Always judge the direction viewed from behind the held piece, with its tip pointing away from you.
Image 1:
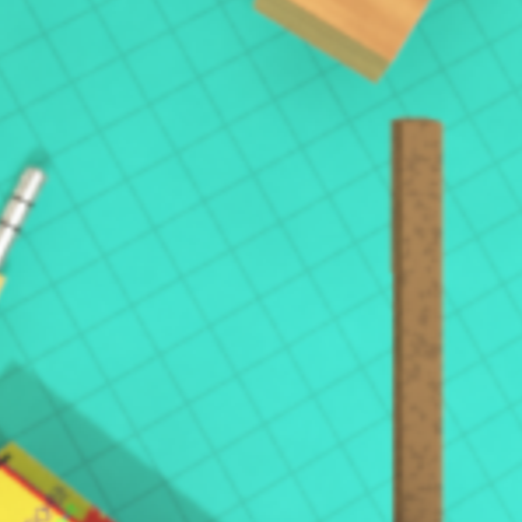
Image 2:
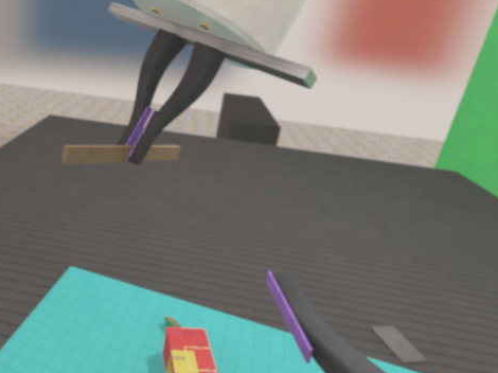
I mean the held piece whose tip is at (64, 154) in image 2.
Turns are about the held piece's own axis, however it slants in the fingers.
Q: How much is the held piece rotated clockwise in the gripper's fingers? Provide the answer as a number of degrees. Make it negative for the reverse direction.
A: 8
